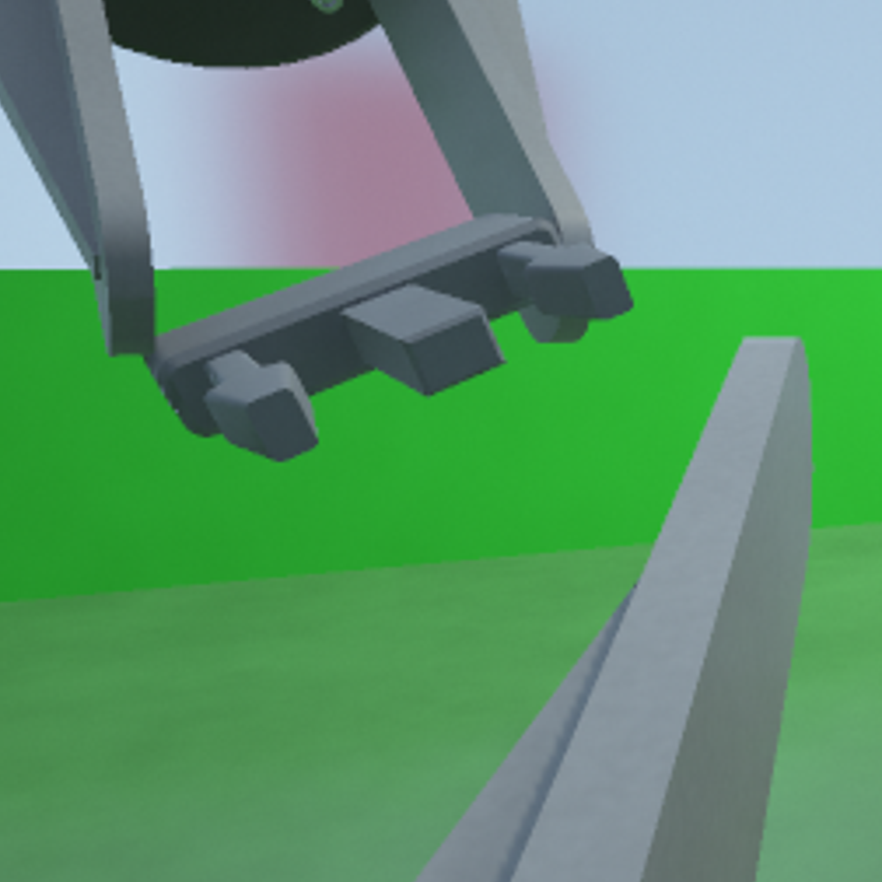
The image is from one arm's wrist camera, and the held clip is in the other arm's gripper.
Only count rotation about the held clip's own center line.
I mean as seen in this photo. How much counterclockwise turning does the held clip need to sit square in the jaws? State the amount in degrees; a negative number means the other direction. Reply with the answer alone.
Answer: -22

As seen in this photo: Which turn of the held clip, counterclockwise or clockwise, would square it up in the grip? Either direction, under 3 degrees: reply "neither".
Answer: Clockwise
